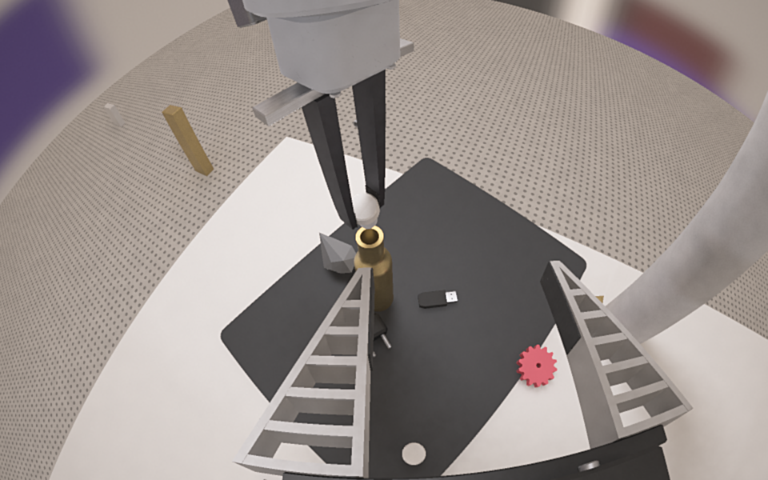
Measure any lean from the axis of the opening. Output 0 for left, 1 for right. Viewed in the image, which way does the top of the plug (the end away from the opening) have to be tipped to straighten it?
1

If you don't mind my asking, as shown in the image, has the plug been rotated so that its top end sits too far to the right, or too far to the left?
Its top end sits 6° too far to the left.

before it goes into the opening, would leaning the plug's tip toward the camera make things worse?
no

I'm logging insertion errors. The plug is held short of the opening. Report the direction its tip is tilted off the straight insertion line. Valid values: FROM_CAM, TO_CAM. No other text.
FROM_CAM
